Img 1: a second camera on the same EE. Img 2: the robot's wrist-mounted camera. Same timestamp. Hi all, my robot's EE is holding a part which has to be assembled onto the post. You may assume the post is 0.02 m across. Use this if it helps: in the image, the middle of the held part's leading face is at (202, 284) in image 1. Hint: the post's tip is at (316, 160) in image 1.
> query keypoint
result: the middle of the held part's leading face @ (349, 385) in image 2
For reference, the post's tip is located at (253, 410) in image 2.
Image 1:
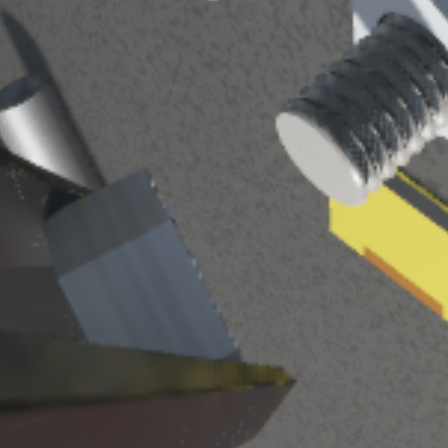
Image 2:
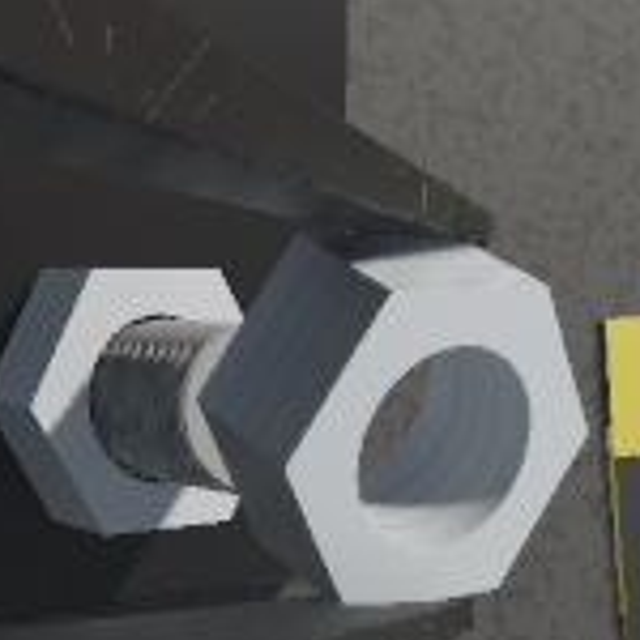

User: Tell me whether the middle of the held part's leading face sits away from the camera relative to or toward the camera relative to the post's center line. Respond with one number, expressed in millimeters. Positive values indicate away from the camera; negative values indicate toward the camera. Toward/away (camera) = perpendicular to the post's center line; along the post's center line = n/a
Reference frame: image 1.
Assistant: -5.7
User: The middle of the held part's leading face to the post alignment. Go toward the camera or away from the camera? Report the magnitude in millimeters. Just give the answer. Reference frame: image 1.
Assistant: Away, 5.7 mm
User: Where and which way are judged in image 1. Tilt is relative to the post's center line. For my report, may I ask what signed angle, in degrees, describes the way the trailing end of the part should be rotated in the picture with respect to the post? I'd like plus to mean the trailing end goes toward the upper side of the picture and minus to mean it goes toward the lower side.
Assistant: -16°
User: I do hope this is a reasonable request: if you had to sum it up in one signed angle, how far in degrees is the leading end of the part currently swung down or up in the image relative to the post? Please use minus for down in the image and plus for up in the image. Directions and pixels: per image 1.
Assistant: -16°
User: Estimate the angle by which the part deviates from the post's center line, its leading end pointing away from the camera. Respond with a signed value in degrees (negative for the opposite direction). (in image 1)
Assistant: -10
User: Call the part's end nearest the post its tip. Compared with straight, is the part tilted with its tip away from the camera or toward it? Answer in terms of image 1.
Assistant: It's tilted with its tip toward the camera.
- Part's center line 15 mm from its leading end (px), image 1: (110, 333)
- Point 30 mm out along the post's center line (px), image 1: (176, 291)
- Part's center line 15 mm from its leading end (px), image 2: (434, 442)
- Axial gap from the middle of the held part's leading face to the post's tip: 27.5 mm
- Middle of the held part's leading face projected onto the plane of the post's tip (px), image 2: (221, 374)
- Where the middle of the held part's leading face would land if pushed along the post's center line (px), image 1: (334, 160)
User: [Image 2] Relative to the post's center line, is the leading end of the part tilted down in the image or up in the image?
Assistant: Up
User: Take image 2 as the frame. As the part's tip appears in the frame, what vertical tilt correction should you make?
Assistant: Tip tilted down
